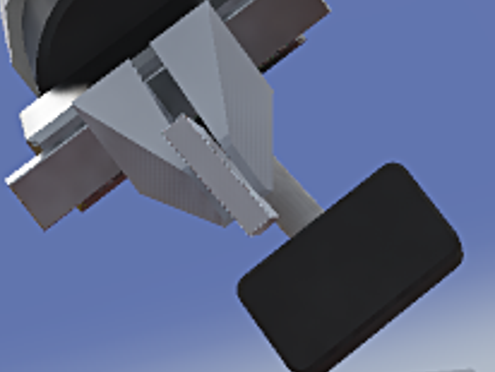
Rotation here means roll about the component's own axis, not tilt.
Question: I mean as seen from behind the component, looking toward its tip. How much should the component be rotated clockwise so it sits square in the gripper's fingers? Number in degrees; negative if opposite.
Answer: -4

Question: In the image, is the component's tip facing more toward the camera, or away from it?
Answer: toward
